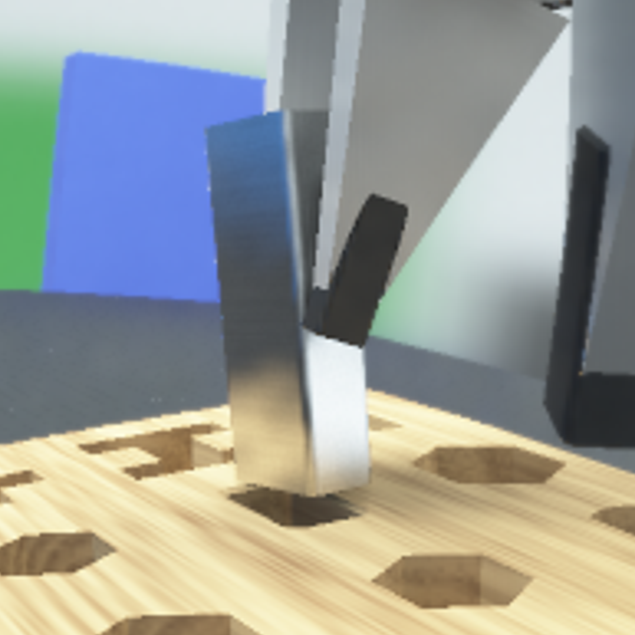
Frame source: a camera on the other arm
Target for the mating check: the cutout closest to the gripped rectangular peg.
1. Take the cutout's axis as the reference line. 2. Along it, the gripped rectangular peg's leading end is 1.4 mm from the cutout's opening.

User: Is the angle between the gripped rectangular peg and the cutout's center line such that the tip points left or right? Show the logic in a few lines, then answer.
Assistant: Tip at [302, 480]
50 mm back along its center line: [280, 204]
If it were straight, that would be at [295, 204]
The difference has a component of 15.3 px left
At about 5.82 px/mm, that's 15.3 / 5.82 = 2.6 mm
Its rear end leans asin(2.6 / 50) = 3° that way, so its tip points right
=> Right

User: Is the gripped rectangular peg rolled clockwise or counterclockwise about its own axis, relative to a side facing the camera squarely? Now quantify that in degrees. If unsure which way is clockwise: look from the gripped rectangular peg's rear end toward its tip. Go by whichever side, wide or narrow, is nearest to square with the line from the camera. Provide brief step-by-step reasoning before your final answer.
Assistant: Across its tip, its midline runs from [269, 487] to [332, 473]
Square to the camera, that would run from [262, 483] to [341, 477]
So it's rolled about 36° counterclockwise
=> Counterclockwise, 36 deg

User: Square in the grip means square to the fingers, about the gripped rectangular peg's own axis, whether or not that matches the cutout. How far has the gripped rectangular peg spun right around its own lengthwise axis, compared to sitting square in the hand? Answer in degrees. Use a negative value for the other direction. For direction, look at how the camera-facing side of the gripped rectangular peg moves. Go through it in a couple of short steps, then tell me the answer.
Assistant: Across its tip, its midline runs from [269, 487] to [332, 473]
Square in the fingers, that would run from [264, 485] to [339, 475]
So it's rolled about 19° right
=> 19

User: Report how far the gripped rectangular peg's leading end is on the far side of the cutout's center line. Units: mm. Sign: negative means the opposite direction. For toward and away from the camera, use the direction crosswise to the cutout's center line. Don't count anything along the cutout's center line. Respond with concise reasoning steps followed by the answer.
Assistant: Tip at [302, 480], cutout at [291, 501]
Gap along the axis ≈ 1.4 mm
Pushed straight in, it lands at [302, 487]
Its miss has a component of 13.6 px away from the camera
Scale that way ≈ 1.64 px/mm
Offset = 13.6 / 1.64 = 8.3 mm
=> 8.3
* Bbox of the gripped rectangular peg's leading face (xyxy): [231, 465, 376, 497]
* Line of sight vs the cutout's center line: 73 deg
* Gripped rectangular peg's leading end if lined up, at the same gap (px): [291, 494]
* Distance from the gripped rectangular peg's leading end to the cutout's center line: 8.5 mm
